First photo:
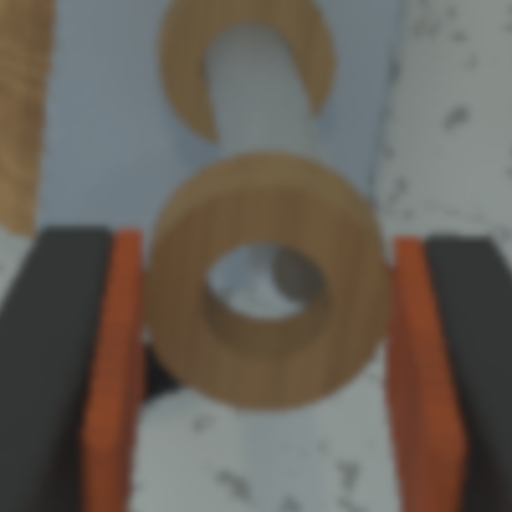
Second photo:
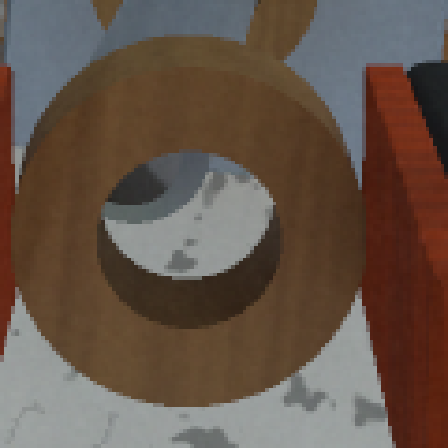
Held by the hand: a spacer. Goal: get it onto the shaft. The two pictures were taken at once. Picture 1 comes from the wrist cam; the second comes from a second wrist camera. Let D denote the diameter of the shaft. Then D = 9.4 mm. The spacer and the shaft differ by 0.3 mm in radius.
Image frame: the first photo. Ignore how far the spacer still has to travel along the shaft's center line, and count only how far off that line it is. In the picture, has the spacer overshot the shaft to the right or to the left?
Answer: It has overshot to the left.
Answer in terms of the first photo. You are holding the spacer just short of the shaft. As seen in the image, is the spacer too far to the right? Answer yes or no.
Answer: No
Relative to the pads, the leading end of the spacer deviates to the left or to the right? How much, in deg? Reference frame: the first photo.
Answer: Right, 1°
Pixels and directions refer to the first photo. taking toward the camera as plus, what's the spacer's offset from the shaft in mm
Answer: +3 mm
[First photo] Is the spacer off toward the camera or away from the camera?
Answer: toward the camera
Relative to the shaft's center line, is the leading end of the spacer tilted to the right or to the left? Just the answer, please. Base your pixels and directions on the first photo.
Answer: Right
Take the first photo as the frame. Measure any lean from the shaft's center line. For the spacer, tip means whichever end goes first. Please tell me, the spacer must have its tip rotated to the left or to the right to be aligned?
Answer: To the left.
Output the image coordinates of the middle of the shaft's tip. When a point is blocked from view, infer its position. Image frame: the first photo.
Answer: (308, 271)
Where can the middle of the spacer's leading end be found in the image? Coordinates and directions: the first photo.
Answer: (267, 261)
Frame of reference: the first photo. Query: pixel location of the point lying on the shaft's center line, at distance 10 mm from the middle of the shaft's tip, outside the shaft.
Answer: (324, 327)
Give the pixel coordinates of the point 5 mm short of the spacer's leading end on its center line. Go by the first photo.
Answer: (266, 288)
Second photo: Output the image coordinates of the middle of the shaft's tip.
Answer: (128, 154)
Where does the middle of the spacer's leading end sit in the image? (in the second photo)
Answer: (186, 196)
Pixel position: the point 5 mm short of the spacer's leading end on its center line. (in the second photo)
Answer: (188, 224)
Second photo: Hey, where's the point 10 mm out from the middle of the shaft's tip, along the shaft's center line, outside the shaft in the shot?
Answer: (105, 207)
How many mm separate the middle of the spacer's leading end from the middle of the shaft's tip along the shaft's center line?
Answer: 2 mm
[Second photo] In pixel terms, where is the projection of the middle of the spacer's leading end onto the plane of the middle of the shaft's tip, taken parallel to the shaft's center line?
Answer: (189, 186)
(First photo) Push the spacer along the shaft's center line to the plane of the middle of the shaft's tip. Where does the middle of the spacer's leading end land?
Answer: (264, 251)
